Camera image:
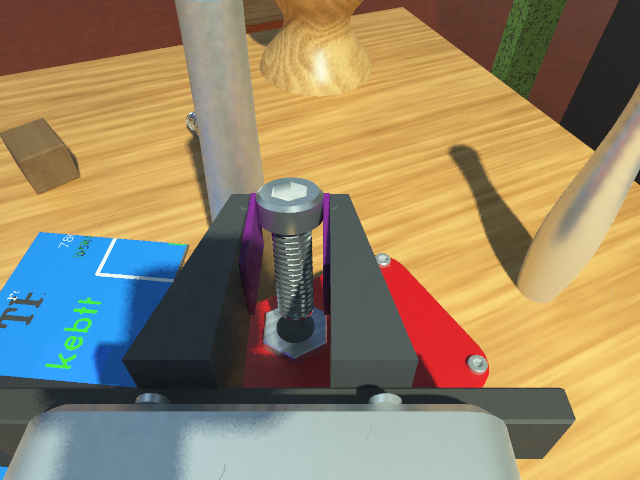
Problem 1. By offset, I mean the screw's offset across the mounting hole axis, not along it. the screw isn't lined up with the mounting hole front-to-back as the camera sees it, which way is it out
forward, toward the camera

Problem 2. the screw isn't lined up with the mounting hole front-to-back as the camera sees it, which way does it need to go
back, away from the camera

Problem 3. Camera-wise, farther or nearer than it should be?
Nearer

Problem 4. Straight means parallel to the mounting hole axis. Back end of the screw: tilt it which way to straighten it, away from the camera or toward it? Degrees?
Toward the camera, 9.8°

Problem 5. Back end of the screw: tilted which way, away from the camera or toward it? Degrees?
Away from the camera, 9.8°
